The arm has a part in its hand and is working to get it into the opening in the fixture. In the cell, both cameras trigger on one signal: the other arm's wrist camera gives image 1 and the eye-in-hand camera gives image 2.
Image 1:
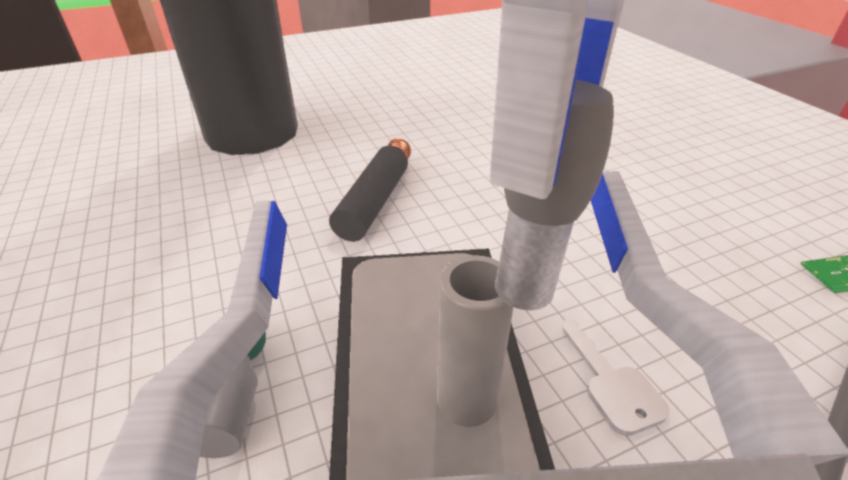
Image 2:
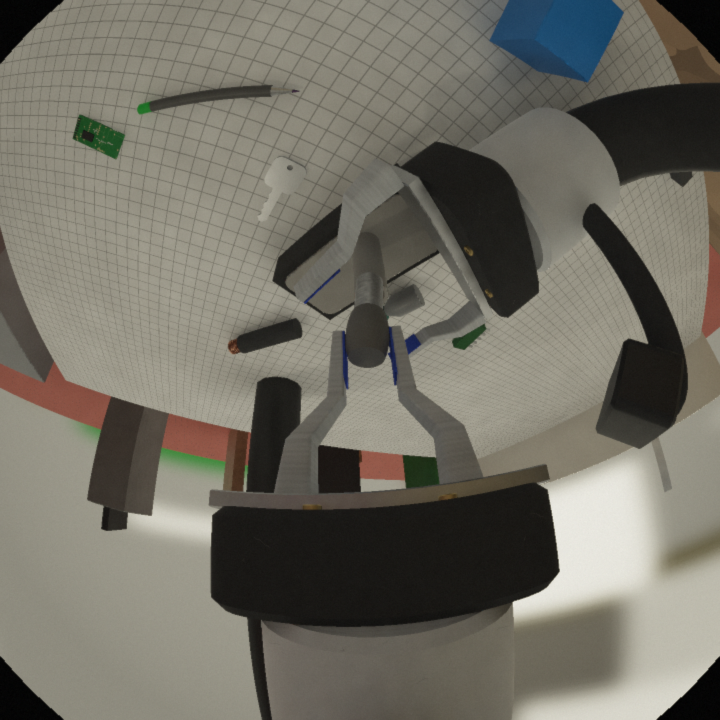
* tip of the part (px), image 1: (523, 291)
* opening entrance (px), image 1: (478, 279)
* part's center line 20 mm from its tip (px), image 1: (540, 215)
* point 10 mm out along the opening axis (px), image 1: (481, 247)
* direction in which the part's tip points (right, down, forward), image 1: [-0.05, 0.82, 0.57]
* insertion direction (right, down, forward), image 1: [0.00, 0.77, 0.64]
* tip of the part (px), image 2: (369, 281)
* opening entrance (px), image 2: (371, 295)
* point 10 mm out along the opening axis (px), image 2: (373, 309)
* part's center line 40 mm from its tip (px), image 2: (366, 347)
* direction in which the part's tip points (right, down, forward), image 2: [0.05, -0.83, 0.56]
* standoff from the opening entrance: 1 mm
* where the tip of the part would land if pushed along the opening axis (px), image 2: (369, 280)
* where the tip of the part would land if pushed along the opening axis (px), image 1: (523, 295)
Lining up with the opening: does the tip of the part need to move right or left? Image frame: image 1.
left
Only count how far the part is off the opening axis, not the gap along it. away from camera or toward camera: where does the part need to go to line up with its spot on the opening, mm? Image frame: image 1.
away from camera, 3 mm
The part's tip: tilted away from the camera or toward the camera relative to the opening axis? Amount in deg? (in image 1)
toward, 5°
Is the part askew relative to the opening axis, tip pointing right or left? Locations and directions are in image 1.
left
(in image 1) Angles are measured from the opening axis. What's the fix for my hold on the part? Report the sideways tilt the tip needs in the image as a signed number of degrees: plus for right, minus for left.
2°
